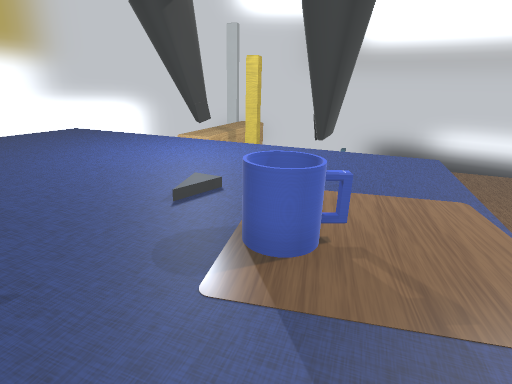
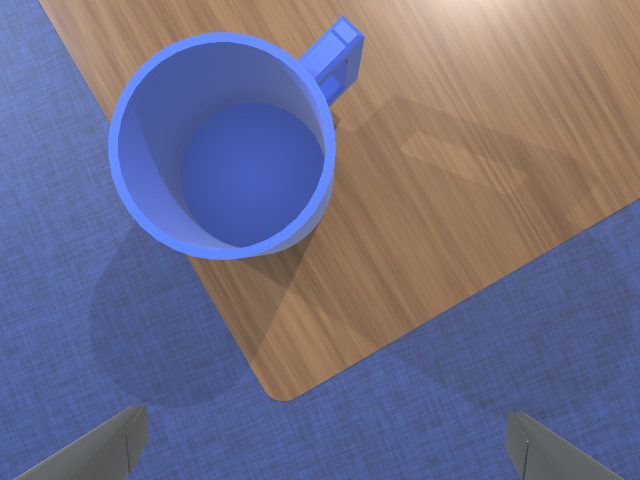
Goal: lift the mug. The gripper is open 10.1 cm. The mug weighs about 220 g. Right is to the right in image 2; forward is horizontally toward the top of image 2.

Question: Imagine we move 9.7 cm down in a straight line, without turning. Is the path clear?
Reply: Yes.
